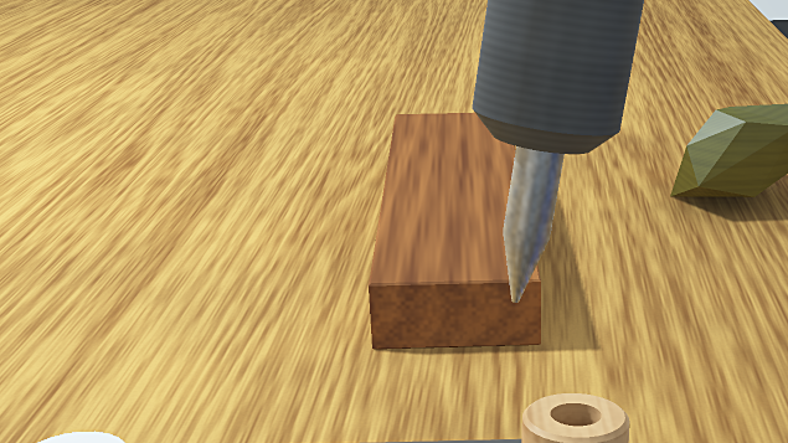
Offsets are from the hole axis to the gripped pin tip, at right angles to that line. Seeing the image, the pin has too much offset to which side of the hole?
The left
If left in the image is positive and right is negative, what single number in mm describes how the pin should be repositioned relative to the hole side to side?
-5.5 mm
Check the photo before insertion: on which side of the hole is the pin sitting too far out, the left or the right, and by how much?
The left, 5.5 mm
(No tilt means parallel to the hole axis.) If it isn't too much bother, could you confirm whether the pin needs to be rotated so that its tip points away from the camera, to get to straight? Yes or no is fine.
Yes
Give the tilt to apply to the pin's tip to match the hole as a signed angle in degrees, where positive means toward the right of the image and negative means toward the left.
+8°
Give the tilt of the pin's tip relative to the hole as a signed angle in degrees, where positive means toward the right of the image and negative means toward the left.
-8°
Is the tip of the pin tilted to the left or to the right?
The tip is tilted to the left.
